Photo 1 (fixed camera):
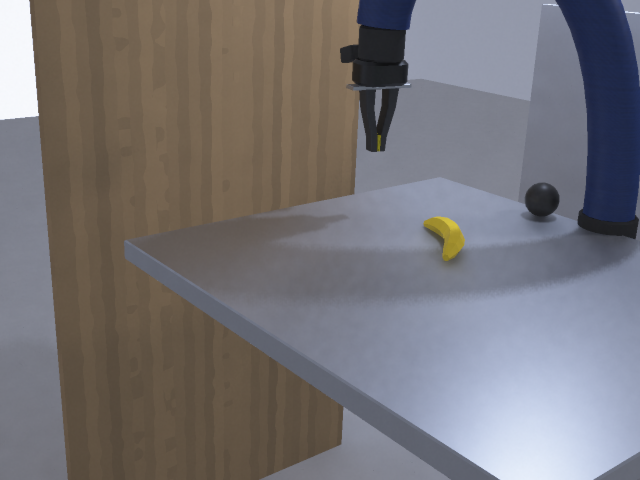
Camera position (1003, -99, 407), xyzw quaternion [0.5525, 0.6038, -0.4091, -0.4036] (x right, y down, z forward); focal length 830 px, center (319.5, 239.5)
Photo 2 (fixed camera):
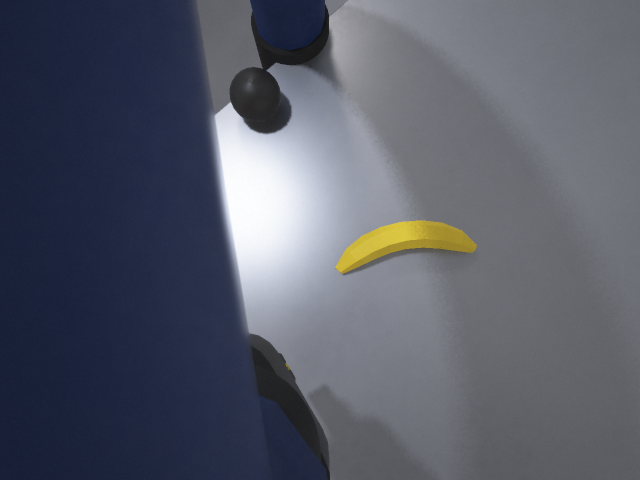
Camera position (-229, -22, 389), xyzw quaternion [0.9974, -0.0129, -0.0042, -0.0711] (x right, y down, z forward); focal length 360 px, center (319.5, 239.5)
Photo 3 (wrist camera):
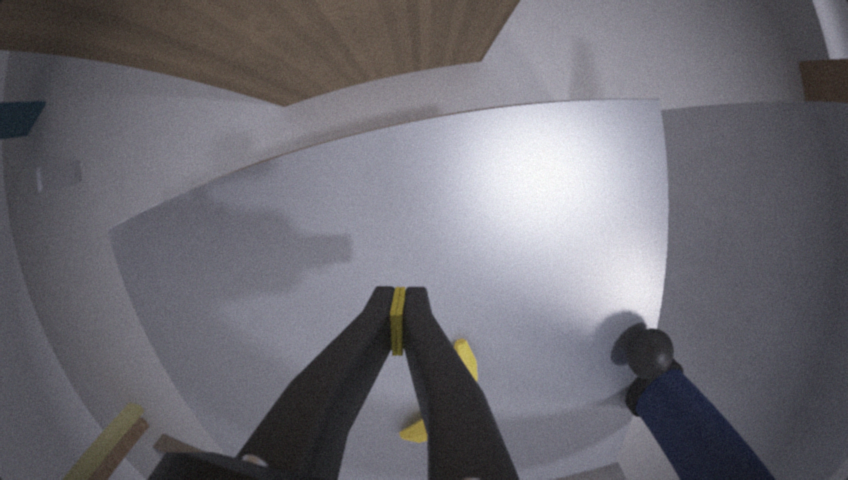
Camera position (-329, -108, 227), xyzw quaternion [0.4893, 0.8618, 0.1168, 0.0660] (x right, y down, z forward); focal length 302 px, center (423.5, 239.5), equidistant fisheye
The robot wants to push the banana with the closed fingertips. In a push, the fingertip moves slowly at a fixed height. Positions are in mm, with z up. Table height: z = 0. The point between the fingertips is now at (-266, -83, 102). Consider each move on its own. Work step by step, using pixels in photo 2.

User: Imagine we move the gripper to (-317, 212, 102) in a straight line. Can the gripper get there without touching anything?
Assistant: Path of the gripper's tip: (277, 372) to (217, 26)
Height above the table: 102 mm to 102 mm
Nothing is in the way.
Answer: Yes.

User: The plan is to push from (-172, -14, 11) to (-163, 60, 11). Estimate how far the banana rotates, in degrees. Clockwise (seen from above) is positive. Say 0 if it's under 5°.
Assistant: Center of mass: (404, 240)
Path: (377, 282) to (383, 212)
Looking along the push, its line passes 25 mm left of the center of mass.
Pushing on the left turns it clockwise.
Answer: 51

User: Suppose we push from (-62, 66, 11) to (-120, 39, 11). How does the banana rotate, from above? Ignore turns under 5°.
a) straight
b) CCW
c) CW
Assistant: Center of mass: (404, 240)
Path: (476, 204) to (424, 230)
The line of the push goes through the center of mass.
The fingertip meets that side 45° from head-on, so it slides along it, and the force ends up left of the center of mass.
That turns it clockwise.
Answer: c
